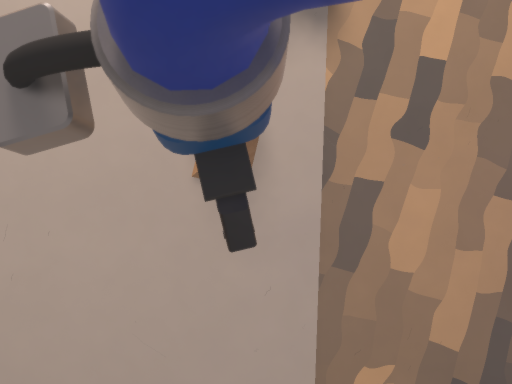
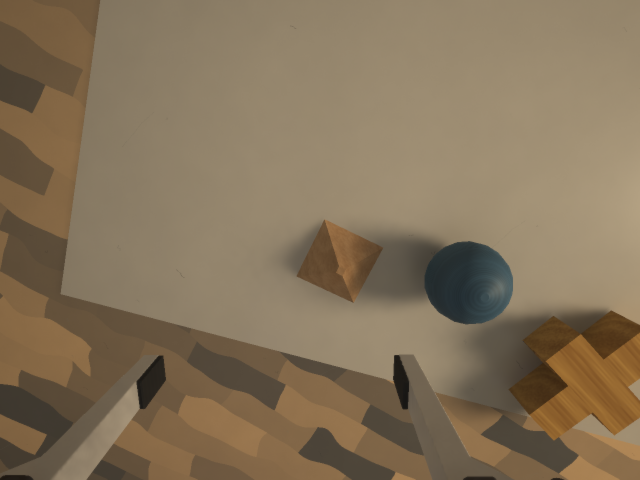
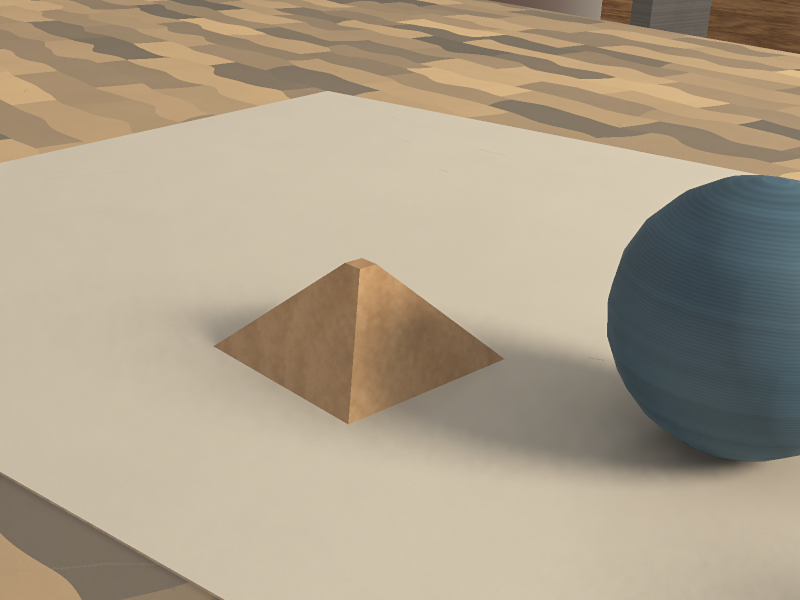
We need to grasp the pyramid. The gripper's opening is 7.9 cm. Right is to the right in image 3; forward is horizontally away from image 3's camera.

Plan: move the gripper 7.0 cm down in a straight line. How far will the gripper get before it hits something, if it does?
All the way
